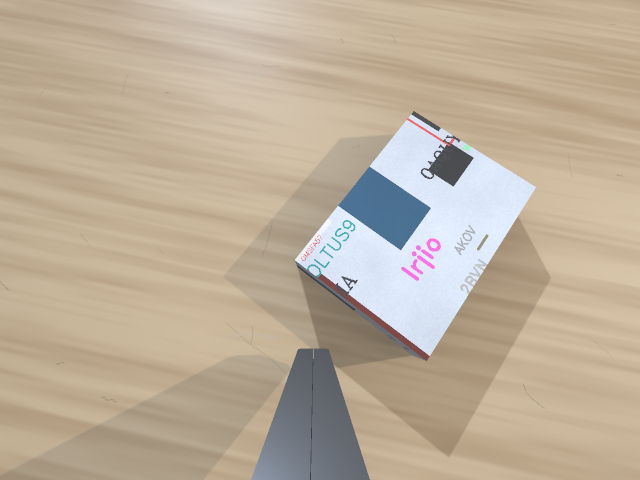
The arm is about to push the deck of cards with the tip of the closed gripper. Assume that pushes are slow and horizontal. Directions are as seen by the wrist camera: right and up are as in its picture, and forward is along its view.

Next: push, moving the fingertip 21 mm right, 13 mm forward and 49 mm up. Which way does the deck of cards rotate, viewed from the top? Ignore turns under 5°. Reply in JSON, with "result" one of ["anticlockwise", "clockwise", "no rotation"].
{"result": "clockwise"}

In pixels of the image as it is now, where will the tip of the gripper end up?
(364, 226)

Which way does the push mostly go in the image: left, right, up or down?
up

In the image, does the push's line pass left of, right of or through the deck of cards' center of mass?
Left of it

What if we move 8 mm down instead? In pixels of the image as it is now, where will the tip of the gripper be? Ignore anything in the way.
(314, 377)

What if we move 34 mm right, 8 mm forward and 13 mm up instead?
(399, 314)

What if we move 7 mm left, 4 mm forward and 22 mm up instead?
(295, 293)
